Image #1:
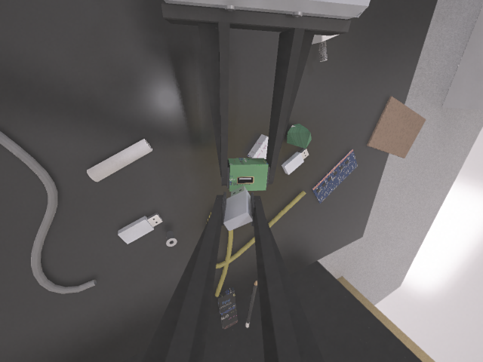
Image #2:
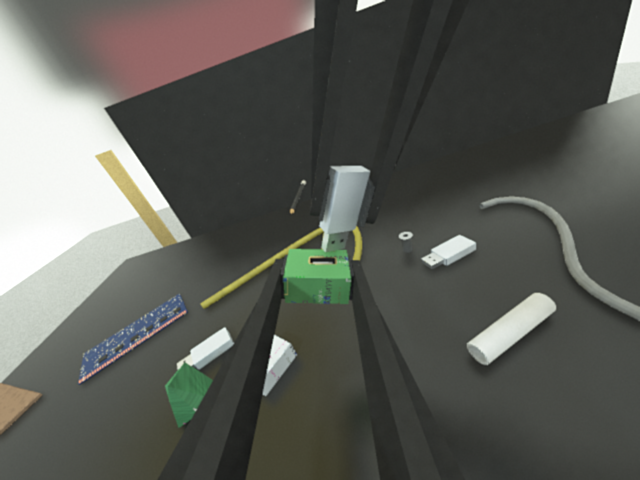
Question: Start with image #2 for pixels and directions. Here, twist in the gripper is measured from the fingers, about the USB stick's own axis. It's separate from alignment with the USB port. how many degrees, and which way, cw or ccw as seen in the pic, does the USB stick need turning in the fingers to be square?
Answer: 29° cw
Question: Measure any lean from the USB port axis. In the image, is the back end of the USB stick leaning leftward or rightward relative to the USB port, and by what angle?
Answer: Rightward, 8°
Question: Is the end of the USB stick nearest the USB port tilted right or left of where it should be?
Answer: left
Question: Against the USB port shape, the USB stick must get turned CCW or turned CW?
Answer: CW
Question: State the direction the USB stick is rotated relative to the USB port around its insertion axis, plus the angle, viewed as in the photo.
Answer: counterclockwise, 29°
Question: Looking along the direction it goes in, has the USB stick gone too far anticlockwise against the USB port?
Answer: Yes
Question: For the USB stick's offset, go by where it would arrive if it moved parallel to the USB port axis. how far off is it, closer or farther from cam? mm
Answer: farther, 8.4 mm
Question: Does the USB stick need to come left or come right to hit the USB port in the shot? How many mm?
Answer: Left, 5.0 mm
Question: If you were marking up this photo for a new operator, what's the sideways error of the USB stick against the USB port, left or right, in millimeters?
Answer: Right, 5.0 mm
